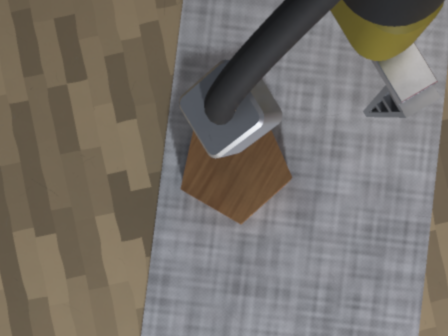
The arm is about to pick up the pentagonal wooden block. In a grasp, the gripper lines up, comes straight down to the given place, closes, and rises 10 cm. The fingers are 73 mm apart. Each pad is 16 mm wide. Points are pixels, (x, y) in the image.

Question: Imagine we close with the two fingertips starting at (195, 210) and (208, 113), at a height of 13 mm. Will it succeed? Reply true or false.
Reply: true
